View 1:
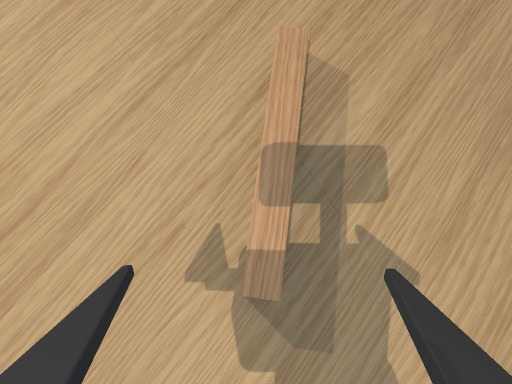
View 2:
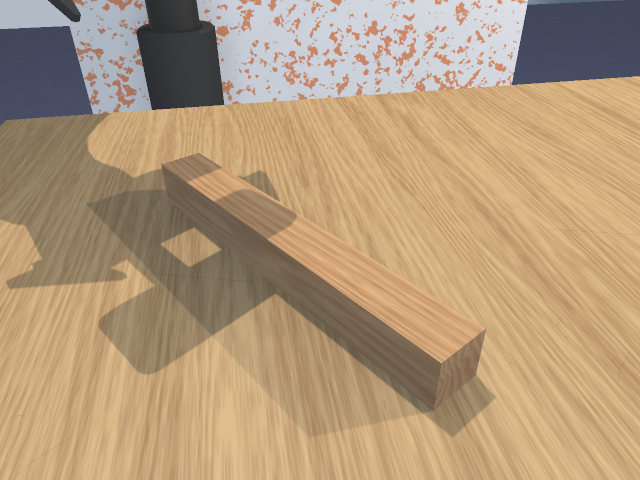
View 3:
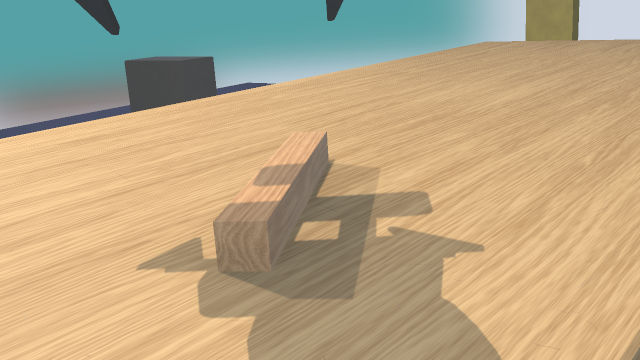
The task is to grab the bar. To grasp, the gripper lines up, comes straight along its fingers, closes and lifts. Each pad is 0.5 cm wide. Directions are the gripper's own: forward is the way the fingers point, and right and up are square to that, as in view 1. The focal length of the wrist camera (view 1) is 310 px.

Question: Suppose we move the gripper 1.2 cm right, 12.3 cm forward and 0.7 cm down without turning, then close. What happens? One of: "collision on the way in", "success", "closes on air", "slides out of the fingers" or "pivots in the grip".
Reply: success

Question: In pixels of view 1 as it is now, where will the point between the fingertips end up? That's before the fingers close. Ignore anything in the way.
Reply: (276, 150)

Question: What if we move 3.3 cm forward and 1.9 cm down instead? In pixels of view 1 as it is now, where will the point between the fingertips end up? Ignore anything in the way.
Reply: (258, 251)

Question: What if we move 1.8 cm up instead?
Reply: (258, 225)

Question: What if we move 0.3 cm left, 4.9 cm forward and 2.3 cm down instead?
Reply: (253, 236)

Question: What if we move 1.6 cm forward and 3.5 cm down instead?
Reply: (258, 306)

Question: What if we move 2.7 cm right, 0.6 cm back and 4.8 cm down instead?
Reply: (327, 377)

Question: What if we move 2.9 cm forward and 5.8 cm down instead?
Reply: (258, 318)

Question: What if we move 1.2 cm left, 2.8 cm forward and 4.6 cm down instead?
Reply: (233, 302)
